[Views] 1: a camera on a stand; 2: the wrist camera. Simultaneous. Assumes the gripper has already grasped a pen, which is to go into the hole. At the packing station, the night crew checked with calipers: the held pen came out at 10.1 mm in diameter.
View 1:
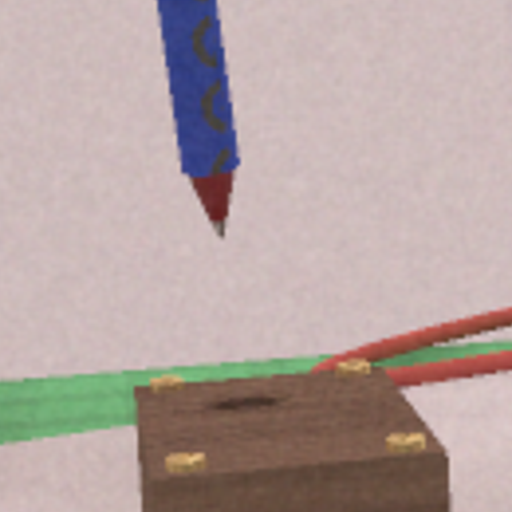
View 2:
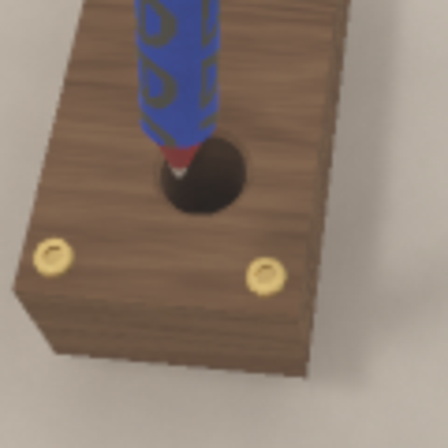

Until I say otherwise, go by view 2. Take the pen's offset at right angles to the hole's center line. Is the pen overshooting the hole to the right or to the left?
left

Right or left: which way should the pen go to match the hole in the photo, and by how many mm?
Right, 3 mm

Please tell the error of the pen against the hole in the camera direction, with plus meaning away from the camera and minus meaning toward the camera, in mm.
-12 mm

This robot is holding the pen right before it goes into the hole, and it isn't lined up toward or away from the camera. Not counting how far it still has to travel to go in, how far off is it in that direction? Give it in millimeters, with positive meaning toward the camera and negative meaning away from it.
+12 mm

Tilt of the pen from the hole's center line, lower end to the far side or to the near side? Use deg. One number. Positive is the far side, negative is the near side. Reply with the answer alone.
-8

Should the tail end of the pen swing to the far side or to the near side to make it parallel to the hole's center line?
Near side

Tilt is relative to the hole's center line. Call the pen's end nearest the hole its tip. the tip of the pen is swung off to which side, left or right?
left

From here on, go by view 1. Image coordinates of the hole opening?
[245, 399]

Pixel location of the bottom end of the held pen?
[220, 237]

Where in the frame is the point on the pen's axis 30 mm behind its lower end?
[197, 71]

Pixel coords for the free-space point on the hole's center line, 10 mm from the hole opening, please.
[241, 340]

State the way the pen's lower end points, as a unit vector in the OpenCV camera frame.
[0.11, 0.96, 0.25]

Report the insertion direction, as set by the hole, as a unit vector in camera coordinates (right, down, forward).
[0.06, 1.00, 0.04]

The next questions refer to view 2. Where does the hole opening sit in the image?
[202, 171]

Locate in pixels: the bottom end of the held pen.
[179, 174]

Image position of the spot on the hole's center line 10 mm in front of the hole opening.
[195, 144]

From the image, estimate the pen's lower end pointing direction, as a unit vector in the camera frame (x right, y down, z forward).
[-0.08, 0.68, 0.73]

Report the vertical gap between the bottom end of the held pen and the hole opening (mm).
26 mm

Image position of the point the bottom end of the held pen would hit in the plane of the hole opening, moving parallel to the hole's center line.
[201, 245]

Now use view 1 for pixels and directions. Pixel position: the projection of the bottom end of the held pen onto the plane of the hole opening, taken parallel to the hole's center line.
[230, 388]

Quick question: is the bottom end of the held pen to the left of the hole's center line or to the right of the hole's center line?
Left

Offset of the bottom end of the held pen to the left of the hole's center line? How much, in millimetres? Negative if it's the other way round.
2

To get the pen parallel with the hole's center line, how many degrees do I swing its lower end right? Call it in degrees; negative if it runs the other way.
-4
